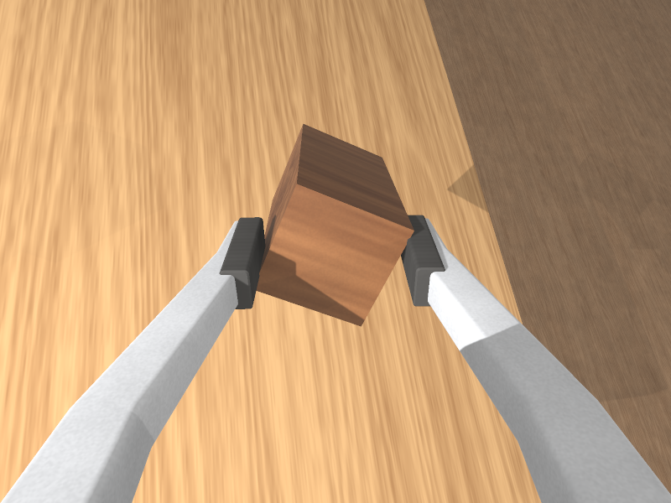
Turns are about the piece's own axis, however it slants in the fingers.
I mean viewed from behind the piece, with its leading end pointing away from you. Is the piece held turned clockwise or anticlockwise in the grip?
clockwise
